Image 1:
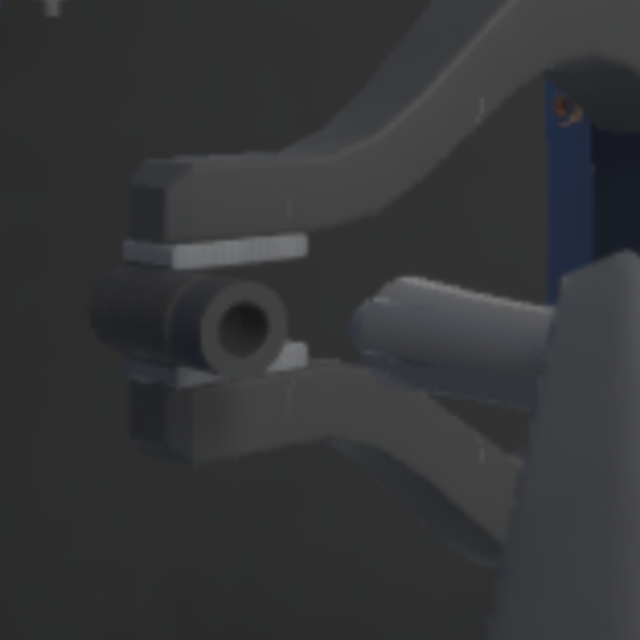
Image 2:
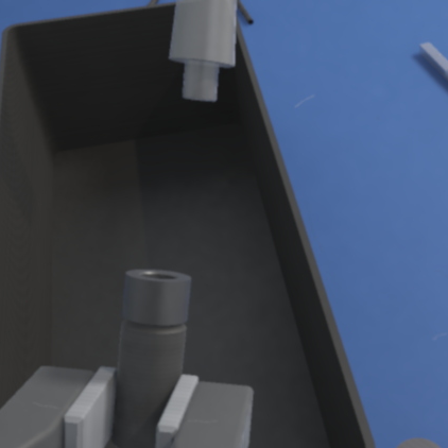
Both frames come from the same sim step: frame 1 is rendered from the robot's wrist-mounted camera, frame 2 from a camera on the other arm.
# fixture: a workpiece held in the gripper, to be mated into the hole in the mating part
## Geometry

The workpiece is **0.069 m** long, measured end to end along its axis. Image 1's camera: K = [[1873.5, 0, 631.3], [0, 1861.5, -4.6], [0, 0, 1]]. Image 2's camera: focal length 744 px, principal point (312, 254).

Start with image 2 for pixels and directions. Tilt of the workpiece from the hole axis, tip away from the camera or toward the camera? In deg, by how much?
away, 1.2 deg
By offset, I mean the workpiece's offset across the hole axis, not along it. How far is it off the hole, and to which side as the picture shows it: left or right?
3.1 mm to the right
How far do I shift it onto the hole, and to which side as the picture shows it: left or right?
3.1 mm to the left
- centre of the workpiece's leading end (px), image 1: (372, 326)
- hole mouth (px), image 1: (244, 330)
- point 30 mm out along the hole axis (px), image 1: (437, 369)
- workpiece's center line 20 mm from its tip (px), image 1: (532, 357)
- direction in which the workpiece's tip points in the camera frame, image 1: [-0.66, 0.02, 0.75]
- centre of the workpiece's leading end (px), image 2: (199, 99)
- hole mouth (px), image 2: (158, 275)
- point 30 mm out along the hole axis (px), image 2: (180, 44)
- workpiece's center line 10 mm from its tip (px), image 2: (205, 20)
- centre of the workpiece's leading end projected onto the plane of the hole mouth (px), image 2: (182, 275)
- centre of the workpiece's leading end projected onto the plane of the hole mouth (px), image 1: (227, 300)
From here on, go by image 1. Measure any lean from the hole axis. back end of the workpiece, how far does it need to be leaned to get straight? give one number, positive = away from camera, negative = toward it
-1.6°
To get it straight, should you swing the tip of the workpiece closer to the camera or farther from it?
farther
